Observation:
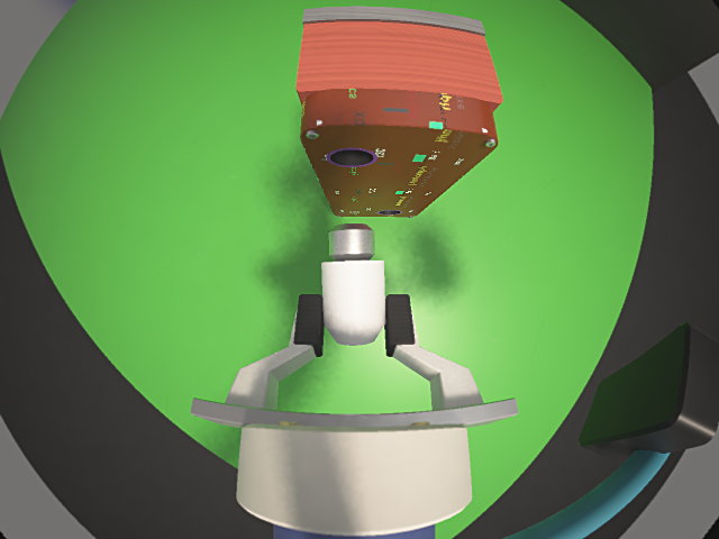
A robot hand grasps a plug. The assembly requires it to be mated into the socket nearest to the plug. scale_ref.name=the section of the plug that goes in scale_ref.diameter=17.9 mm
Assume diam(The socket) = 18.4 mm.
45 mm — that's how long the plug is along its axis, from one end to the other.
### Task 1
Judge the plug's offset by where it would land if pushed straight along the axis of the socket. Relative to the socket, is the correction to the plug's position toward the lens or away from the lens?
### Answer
Away from the lens

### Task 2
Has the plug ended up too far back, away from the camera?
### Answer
No

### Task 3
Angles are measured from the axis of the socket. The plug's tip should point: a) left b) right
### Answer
b

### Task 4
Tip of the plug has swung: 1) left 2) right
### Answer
1

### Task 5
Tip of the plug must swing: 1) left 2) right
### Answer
2
